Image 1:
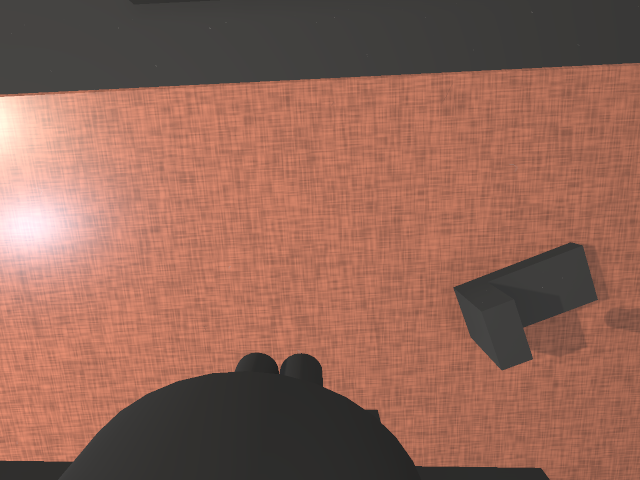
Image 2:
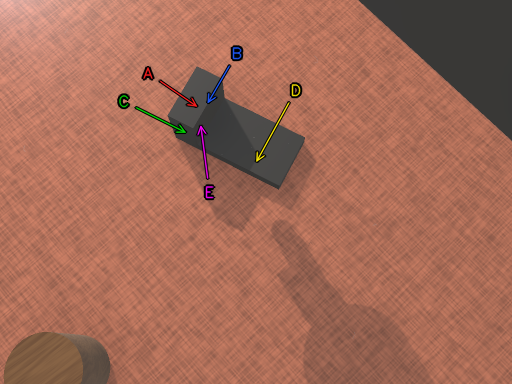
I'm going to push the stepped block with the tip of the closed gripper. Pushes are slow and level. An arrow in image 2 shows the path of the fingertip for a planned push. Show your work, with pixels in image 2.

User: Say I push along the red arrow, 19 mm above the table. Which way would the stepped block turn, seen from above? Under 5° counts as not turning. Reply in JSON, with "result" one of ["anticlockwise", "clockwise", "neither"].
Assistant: Center of mass: (223, 125)
Path: (160, 81) to (196, 105)
The line of the push goes through the center of mass.
That leaves almost no lever to turn it.
Answer: {"result": "neither"}
